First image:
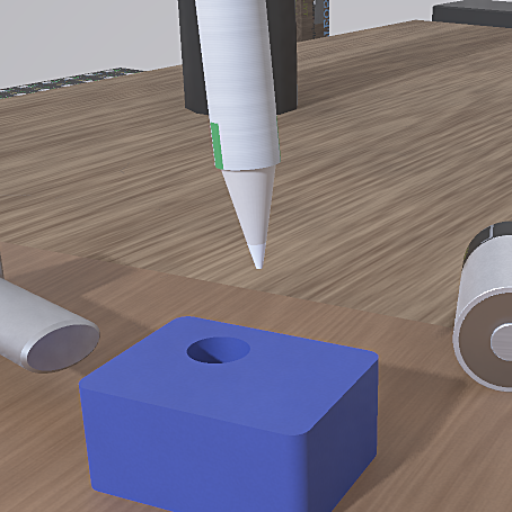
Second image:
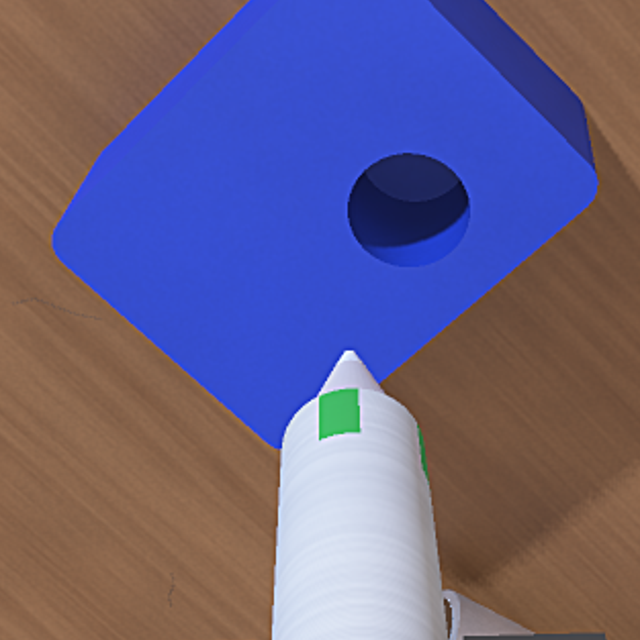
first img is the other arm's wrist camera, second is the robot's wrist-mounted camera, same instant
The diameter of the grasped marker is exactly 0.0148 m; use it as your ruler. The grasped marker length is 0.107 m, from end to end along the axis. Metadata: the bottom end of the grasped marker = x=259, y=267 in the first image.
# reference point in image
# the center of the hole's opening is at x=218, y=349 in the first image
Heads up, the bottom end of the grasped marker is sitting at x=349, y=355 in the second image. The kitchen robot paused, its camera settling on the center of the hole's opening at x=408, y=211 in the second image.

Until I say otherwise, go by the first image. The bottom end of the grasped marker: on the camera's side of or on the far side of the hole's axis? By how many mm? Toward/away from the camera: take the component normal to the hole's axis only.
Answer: 3.4 mm to the camera's side
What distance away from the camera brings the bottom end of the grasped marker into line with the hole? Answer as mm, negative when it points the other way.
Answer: +3.4
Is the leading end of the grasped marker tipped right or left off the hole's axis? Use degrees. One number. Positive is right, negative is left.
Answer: +3.8
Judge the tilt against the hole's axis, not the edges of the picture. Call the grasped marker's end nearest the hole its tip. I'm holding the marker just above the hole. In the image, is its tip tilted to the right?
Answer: Yes
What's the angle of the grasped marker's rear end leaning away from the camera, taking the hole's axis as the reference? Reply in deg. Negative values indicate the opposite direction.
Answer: +4.0
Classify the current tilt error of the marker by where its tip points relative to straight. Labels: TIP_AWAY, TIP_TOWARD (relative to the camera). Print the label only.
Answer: TIP_TOWARD
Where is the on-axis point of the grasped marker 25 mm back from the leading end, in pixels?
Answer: x=248, y=162
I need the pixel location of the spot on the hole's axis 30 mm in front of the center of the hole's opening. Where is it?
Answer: x=212, y=234
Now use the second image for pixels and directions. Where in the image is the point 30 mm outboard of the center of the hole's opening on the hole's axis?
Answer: x=398, y=311
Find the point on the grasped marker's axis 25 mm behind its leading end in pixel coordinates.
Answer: x=353, y=453
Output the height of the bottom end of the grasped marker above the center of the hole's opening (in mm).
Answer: 22.5
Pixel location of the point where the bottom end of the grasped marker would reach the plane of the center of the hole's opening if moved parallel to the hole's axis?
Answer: x=361, y=278
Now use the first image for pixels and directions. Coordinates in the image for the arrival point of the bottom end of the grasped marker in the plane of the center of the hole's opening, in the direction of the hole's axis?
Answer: x=262, y=353
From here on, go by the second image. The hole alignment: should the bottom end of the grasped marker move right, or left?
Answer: Right
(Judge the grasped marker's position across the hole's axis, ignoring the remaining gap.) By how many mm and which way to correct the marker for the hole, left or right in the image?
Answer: 4.8 mm right
